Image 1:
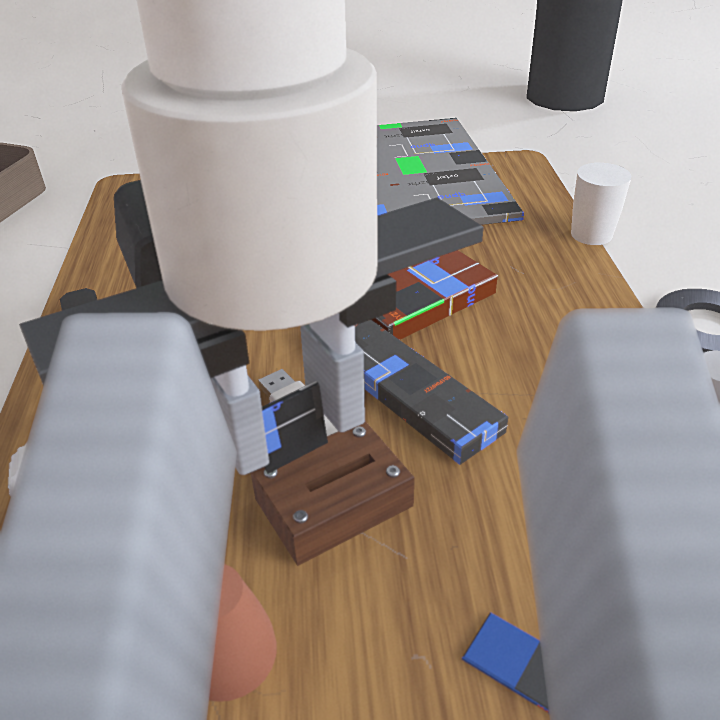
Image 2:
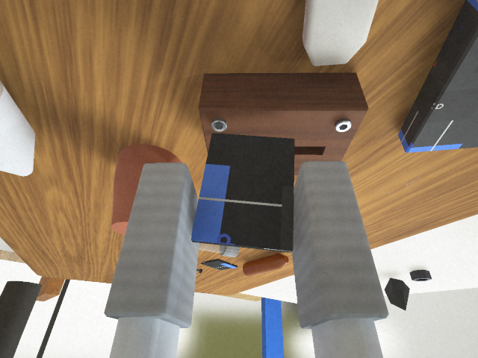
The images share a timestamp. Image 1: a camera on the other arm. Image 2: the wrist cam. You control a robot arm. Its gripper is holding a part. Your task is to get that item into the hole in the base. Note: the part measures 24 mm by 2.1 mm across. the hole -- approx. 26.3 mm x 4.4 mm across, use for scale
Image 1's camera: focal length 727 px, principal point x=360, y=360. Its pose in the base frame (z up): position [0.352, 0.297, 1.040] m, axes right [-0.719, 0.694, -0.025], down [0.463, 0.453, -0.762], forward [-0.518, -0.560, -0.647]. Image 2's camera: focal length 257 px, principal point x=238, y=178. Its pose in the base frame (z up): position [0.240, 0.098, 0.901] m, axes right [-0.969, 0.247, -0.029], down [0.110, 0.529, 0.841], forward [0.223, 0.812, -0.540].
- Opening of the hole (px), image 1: x=340, y=472
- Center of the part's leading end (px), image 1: x=297, y=456
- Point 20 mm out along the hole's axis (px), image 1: x=338, y=432
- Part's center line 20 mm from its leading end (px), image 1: x=289, y=421
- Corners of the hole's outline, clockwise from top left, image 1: x=304, y=483, x=369, y=453, x=375, y=461, x=310, y=492
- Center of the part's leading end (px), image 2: x=252, y=137
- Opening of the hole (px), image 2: x=284, y=150
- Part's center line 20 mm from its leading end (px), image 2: x=246, y=199
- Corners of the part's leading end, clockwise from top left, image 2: x=212, y=132, x=294, y=138, x=293, y=142, x=212, y=136
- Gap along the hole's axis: 4 mm
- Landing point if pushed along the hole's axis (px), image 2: x=252, y=127
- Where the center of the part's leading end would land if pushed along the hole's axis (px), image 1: x=298, y=464
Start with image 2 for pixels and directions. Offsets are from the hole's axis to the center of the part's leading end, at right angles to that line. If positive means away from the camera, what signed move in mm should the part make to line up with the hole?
+12 mm
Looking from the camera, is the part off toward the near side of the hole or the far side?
Near side
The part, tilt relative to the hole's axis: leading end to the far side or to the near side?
Near side
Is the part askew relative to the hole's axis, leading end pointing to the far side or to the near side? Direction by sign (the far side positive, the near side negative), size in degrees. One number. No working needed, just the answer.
-4
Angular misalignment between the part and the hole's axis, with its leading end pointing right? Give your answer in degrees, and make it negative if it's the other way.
5
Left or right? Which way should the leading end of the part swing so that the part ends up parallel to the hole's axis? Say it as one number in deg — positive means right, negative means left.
-5
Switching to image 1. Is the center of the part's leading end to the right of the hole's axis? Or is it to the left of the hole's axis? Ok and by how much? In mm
15 mm left
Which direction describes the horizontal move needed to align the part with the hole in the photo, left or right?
Right
